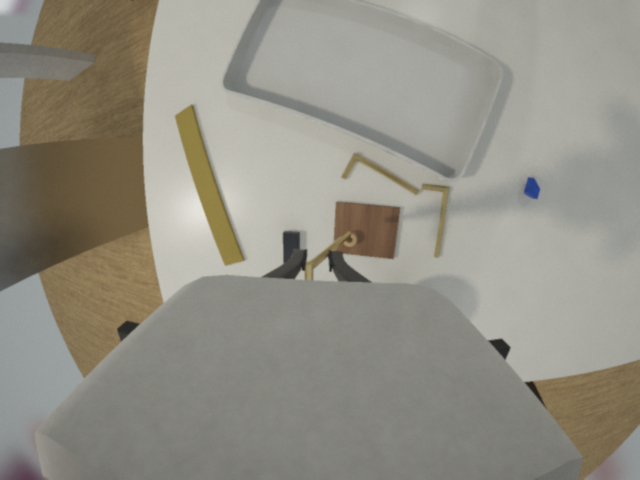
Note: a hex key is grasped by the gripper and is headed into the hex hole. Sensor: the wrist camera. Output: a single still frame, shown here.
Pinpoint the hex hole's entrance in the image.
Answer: [349, 240]

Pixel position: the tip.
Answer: [348, 234]

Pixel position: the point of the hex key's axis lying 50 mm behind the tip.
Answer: [318, 259]

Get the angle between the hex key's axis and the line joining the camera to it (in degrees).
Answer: 28°

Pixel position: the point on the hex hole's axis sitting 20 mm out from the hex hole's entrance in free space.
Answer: [346, 247]

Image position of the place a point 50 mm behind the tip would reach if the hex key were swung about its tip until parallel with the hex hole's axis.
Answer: [338, 256]

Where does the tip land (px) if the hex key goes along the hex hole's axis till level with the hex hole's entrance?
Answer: [351, 226]

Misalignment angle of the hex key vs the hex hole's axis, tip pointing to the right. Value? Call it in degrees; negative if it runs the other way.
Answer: 12

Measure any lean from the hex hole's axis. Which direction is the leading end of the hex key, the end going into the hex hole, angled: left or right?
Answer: right

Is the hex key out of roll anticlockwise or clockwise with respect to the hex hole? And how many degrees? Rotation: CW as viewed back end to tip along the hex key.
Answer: Can't tell exactly from this view: somewhere between 18° clockwise and 22° anticlockwise. A closer look or another angle would help.

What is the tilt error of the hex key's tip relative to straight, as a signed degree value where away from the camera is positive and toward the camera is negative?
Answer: -9°

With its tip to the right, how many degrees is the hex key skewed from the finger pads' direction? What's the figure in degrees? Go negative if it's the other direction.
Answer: 26

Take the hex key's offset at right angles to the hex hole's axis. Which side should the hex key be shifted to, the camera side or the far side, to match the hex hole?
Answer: The far side, 11.9 mm.

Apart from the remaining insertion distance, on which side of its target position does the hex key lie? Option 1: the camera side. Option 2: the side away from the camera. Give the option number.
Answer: 1
